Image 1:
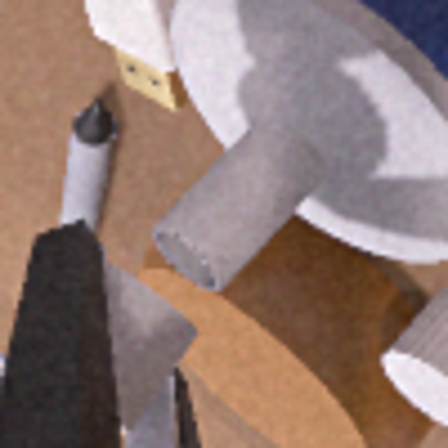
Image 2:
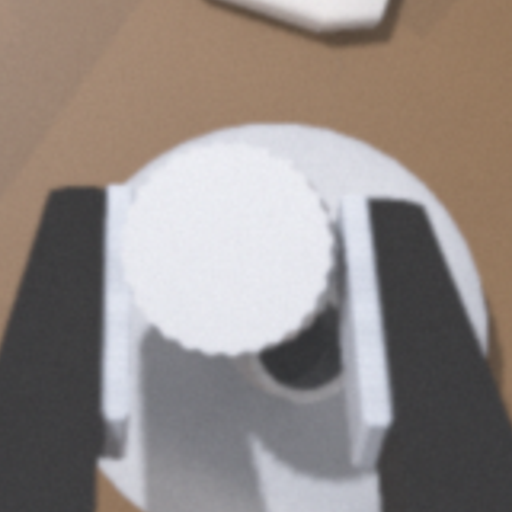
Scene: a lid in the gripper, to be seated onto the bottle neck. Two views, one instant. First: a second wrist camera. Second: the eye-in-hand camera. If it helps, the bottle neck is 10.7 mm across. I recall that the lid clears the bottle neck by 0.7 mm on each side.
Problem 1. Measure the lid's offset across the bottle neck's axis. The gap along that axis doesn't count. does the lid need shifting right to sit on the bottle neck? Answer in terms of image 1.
yes
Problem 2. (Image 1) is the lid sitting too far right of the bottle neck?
no
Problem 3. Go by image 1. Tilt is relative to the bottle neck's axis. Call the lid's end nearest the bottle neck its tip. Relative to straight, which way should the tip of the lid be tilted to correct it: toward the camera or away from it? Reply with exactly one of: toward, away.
away
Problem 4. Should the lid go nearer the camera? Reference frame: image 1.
Yes
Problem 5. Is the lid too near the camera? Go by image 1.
No
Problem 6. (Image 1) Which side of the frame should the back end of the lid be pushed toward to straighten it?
Left
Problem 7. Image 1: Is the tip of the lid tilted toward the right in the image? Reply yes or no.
no
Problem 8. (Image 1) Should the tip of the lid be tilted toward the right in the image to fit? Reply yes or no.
yes
